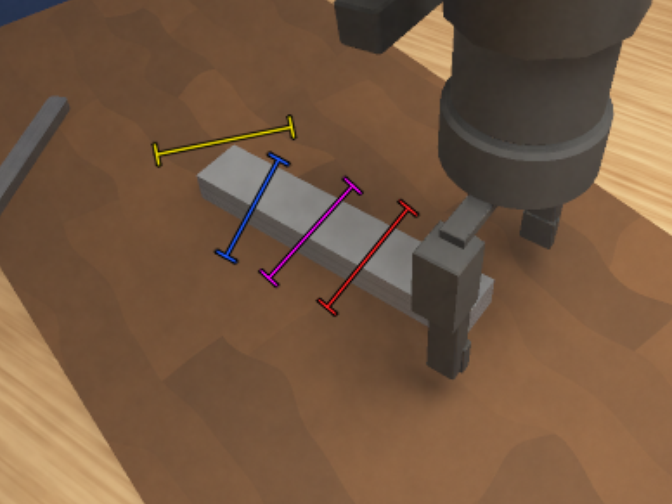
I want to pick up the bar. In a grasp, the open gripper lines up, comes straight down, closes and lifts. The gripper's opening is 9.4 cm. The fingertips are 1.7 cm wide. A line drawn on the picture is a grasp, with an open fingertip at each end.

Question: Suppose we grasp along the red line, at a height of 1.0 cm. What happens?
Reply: It's held firmly, and lifts cleanly.
